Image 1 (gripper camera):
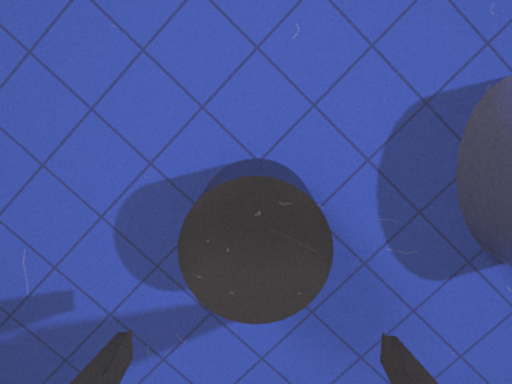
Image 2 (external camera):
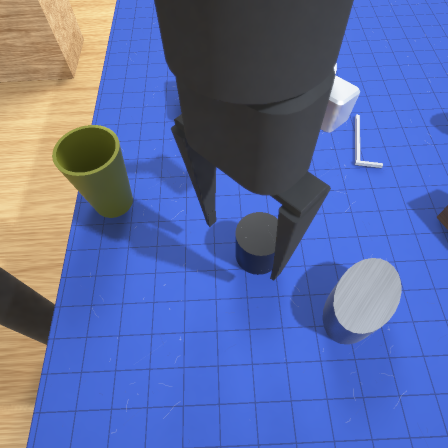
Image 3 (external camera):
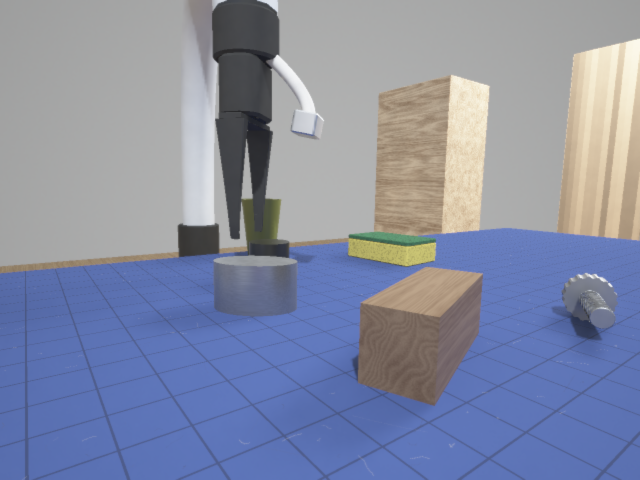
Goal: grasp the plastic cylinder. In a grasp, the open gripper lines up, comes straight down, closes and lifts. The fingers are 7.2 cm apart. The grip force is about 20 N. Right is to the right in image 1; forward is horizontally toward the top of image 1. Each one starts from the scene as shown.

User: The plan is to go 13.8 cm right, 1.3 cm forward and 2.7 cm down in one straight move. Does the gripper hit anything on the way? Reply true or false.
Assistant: true

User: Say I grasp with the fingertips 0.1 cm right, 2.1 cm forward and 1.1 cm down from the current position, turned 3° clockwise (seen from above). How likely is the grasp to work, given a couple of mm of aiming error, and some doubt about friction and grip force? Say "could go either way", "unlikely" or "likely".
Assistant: likely

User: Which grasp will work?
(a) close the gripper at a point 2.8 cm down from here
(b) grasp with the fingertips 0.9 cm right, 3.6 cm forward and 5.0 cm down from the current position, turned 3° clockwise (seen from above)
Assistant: (b)

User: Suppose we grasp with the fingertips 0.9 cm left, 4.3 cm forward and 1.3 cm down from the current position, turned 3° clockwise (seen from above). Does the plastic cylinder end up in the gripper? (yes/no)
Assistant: no

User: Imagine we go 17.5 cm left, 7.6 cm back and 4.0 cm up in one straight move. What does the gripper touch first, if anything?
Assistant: The cup

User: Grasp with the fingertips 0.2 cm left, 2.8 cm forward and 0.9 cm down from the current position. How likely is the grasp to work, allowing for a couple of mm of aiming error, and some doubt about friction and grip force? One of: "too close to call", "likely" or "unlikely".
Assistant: too close to call

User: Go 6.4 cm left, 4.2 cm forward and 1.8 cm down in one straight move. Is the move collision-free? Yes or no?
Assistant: No

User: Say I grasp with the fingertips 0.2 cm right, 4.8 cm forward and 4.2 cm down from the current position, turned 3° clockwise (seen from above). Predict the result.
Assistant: It slips out as the fingers close.

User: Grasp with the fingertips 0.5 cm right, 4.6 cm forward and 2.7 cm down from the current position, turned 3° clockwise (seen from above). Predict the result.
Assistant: It slips out as the fingers close.

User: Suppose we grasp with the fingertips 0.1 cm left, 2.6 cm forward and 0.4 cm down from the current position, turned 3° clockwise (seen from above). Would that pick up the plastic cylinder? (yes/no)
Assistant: no

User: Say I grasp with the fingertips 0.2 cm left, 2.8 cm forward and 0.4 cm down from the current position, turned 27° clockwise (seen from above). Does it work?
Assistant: No
